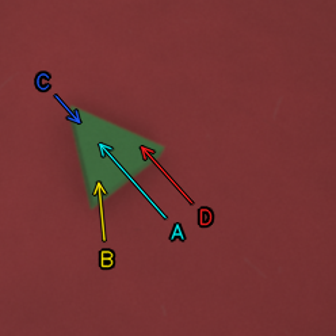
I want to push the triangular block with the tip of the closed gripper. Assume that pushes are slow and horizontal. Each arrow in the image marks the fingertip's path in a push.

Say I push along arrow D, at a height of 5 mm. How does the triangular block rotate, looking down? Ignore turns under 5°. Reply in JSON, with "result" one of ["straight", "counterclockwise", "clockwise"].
{"result": "counterclockwise"}
